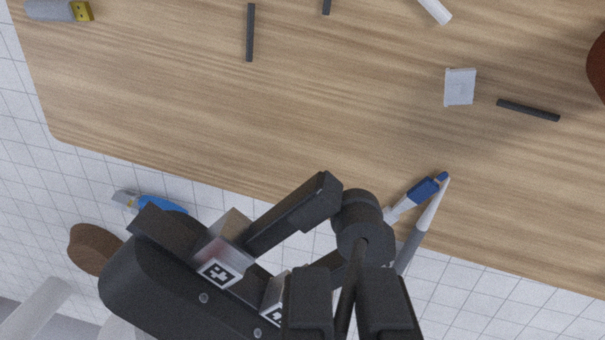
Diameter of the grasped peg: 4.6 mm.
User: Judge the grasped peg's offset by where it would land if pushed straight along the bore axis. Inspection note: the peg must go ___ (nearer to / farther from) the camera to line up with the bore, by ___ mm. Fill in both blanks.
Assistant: Farther from, 5.5 mm
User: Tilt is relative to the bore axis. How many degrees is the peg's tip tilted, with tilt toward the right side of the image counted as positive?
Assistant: 17.4°
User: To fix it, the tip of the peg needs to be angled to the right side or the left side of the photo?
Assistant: It needs to be angled to the left side.
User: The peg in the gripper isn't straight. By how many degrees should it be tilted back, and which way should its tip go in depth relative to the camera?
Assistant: 2.5°, tip away from the camera
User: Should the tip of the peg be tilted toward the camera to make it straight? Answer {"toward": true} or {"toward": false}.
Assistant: {"toward": false}
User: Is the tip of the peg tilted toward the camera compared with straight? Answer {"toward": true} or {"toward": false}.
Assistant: {"toward": true}
